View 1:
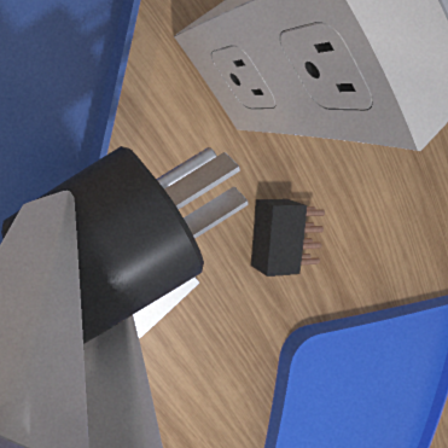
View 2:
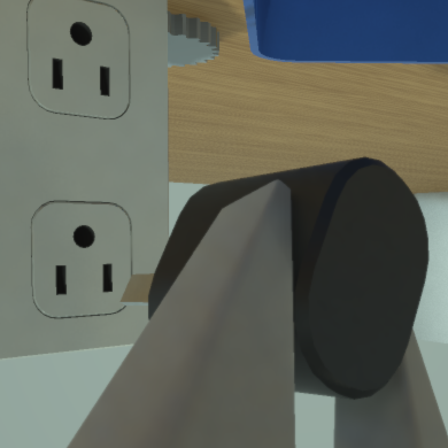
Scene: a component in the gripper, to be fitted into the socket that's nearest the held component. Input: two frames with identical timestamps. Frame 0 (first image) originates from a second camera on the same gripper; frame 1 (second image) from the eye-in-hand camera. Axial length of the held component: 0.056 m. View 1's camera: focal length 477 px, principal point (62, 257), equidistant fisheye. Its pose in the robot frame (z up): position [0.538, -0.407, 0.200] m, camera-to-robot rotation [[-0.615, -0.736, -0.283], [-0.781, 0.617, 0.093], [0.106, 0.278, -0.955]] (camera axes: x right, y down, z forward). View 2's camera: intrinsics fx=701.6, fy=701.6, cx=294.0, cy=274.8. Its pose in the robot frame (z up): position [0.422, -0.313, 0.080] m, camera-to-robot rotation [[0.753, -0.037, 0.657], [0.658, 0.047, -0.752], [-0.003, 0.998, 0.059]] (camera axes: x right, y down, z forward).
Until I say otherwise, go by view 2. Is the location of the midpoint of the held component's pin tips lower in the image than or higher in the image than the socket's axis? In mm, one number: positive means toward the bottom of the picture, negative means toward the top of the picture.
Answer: 3.7
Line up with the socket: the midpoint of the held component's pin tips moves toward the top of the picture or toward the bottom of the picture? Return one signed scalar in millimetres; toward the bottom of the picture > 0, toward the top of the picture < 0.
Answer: -3.7
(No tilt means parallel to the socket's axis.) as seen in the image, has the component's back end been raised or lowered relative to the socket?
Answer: it's been raised.
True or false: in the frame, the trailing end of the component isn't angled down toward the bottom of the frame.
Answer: True
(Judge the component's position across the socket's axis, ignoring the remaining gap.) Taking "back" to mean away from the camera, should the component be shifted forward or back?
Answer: back
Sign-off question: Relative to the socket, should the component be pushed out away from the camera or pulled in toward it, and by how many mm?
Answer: Out away from the camera, 2.4 mm
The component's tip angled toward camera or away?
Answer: toward
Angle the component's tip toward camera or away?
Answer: away
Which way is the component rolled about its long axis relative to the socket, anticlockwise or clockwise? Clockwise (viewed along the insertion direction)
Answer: clockwise
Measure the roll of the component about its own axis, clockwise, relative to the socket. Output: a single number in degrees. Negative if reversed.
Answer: 30
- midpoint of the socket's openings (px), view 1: (324, 68)
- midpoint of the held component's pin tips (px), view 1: (226, 166)
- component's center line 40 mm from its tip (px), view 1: (91, 250)
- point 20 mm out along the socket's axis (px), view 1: (277, 106)
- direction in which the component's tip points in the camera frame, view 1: [0.84, -0.52, -0.13]
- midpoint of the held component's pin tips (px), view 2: (160, 281)
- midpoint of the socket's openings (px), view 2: (84, 259)
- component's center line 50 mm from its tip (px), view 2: (343, 277)
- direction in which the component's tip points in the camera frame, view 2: [-0.73, 0.02, 0.69]
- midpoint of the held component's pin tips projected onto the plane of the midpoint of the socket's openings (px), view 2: (74, 272)
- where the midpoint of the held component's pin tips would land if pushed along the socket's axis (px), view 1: (336, 76)
